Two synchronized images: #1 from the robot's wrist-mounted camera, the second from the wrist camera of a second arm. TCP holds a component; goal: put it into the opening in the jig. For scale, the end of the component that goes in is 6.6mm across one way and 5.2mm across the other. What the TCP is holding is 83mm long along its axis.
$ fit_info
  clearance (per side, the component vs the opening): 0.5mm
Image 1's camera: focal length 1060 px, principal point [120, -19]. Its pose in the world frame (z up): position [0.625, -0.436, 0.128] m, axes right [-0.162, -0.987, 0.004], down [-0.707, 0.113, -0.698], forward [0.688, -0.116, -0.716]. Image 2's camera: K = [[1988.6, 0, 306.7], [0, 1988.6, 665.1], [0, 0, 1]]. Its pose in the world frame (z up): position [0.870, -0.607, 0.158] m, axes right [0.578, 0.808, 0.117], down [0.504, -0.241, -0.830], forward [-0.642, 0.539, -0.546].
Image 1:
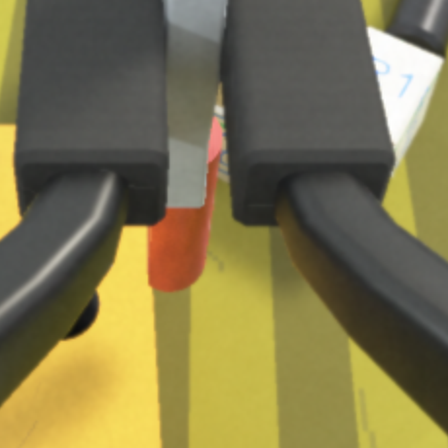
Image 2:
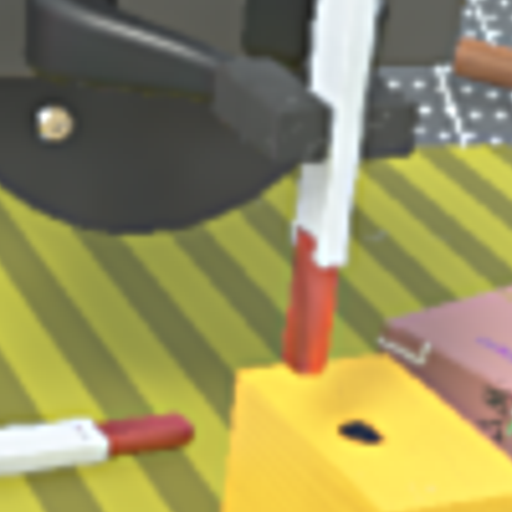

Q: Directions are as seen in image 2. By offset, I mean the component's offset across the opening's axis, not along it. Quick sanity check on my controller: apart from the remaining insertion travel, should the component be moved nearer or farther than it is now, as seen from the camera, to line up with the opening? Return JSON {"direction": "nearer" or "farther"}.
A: {"direction": "farther"}
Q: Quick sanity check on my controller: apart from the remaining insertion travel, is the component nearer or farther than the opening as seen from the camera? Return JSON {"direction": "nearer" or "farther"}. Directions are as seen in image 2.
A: {"direction": "nearer"}
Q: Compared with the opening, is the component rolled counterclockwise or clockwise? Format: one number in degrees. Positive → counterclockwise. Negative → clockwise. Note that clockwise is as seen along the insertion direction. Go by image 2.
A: -2
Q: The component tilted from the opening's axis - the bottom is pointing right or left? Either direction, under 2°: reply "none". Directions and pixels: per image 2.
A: none
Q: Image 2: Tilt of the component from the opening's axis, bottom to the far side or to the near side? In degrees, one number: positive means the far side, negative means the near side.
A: 0
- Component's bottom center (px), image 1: [167, 266]
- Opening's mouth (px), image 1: [61, 304]
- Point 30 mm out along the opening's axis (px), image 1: [47, 119]
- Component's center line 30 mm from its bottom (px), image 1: [186, 52]
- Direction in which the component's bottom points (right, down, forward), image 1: [-0.01, 0.69, 0.72]
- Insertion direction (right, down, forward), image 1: [0.00, 0.70, 0.72]
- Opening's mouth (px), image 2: [363, 432]
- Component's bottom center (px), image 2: [305, 369]
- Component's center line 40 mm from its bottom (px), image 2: [338, 83]
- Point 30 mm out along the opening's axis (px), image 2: [393, 234]
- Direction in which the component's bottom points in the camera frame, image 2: [-0.11, 0.83, 0.54]
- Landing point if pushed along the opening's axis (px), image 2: [296, 435]
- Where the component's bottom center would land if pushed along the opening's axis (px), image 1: [163, 319]
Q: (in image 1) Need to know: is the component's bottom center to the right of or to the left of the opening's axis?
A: Right
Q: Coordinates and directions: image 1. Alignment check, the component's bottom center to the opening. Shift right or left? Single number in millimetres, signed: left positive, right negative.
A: 10.0
